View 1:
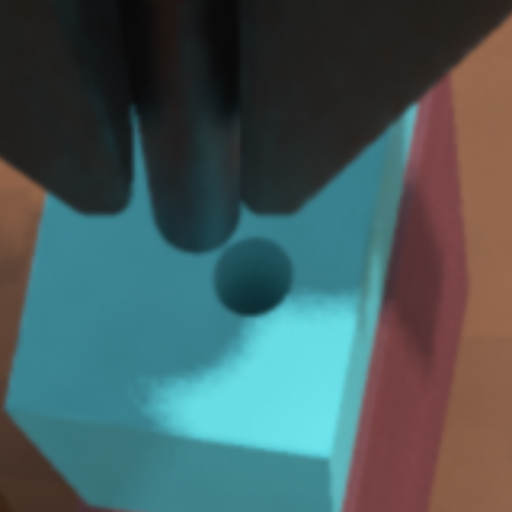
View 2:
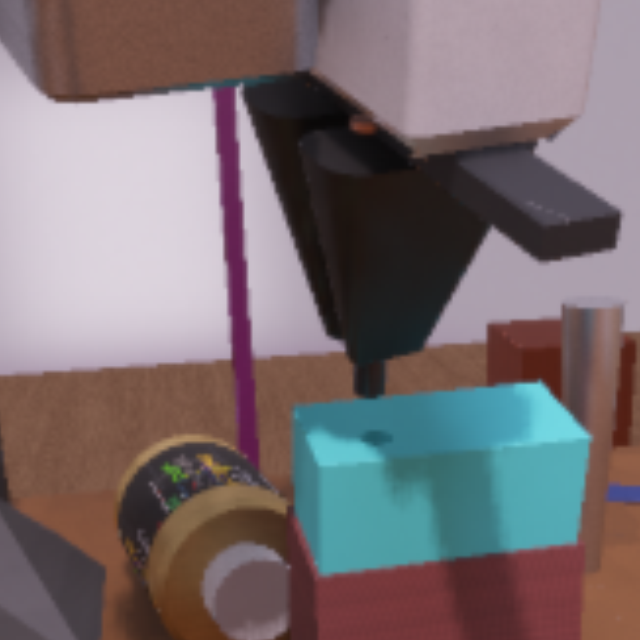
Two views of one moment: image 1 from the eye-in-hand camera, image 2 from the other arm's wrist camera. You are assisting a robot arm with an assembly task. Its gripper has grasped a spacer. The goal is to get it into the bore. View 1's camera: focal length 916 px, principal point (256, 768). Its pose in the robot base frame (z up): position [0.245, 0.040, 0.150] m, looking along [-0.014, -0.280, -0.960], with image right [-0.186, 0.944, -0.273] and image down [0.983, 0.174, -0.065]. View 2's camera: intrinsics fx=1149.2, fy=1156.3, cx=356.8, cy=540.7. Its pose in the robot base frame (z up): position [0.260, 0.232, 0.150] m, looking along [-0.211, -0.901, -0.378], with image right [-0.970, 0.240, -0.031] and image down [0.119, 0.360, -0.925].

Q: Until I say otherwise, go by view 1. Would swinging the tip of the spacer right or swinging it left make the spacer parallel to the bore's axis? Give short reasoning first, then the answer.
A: Tip at (196, 209)
10 mm back along its center line: (187, 110)
If it were straight, that would be at (169, 106)
The difference has a component of 16.5 px right
At about 16.21 px/mm, that's 16.5 / 16.21 = 1.0 mm
Its tail end leans asin(1.0 / 10) = 6° that way, so its tip points left
Answer: Right

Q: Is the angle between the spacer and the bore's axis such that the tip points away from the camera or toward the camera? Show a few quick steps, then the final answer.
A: If it were straight, the spacer would be seen about 34° from end-on
It's seen about 32° from end-on
Its tail end leans 34 - 32 = 2° toward the camera, so its tip points away from the camera
Answer: Away

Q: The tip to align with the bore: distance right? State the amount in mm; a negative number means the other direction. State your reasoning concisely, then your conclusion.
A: Tip at (196, 209), bore at (252, 276)
Gap along the axis ≈ 9.4 mm
Pushed straight in, it lands at (215, 281)
Its miss has a component of 37.7 px left
Scale that way ≈ 12.13 px/mm
Offset = 37.7 / 12.13 = 3.1 mm
Answer: +3.1
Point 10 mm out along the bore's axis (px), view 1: (238, 198)
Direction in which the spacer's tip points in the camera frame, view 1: [-0.01, 0.00, 1.00]
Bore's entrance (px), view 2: (375, 437)
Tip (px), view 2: (369, 390)
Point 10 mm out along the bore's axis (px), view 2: (376, 393)
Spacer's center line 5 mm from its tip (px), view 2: (370, 368)
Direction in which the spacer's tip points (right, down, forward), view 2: [-0.03, 0.78, 0.62]
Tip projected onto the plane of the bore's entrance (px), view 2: (368, 431)

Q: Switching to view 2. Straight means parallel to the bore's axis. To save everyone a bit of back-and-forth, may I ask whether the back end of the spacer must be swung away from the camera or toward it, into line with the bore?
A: Away

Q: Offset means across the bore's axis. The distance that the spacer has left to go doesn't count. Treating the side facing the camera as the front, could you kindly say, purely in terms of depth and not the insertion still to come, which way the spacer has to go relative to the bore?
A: Toward the front

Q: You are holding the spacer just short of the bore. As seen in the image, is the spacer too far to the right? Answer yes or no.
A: No

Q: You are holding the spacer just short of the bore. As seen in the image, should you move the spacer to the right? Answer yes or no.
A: Yes
